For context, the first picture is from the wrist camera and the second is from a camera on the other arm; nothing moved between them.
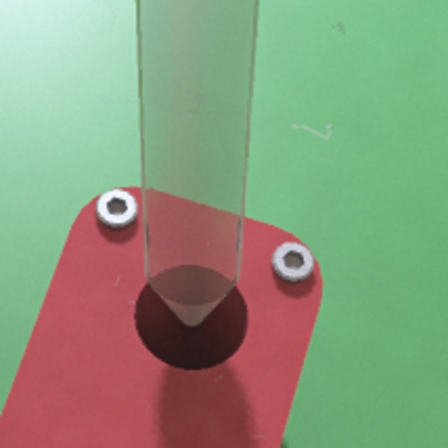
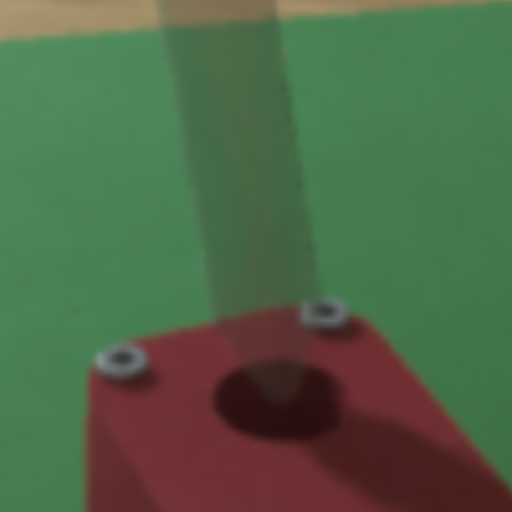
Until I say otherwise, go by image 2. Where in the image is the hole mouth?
(281, 400)
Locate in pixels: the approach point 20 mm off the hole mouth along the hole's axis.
(288, 255)
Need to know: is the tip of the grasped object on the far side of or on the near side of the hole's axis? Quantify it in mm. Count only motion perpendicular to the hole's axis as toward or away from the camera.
0.1 mm to the near side
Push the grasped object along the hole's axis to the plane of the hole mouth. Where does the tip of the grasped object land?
(282, 400)
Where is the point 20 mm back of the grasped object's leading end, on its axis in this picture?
(256, 245)
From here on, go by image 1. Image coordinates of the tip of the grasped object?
(191, 316)
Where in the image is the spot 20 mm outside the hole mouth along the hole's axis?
(205, 252)
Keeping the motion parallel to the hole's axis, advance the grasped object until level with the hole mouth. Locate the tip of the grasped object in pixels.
(191, 317)
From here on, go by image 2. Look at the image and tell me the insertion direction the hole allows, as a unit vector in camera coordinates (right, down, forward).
[-0.05, 0.90, 0.43]
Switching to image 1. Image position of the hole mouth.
(191, 316)
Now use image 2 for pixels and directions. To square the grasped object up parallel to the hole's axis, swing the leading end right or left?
Left
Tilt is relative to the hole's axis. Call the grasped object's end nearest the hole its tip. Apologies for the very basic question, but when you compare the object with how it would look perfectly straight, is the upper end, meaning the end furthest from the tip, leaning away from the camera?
Yes
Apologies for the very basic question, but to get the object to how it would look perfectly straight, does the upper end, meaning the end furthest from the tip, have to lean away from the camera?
No
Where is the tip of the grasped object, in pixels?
(282, 397)
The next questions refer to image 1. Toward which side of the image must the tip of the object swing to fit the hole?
Left
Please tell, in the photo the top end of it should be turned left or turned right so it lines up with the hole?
right
